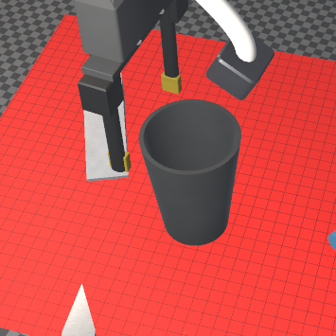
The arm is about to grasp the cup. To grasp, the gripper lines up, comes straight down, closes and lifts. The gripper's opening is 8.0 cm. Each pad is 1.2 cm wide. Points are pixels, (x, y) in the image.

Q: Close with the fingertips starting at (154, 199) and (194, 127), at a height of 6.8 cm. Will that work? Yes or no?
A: Yes
